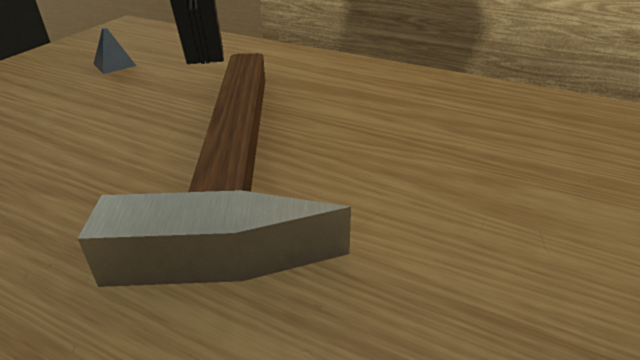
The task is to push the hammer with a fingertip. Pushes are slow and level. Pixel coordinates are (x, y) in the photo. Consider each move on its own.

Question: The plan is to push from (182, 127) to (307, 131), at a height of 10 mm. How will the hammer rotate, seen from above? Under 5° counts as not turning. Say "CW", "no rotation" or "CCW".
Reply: CW

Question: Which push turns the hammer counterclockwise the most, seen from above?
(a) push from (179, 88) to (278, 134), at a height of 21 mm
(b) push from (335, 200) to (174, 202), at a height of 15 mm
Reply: (b)

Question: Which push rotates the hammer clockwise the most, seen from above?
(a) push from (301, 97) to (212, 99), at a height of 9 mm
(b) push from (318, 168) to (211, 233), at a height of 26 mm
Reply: (b)

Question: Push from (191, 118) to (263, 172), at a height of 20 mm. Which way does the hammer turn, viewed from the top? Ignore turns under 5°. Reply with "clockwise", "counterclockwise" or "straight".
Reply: clockwise

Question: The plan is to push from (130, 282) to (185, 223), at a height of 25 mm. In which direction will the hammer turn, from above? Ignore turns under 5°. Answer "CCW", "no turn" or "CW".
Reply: no turn
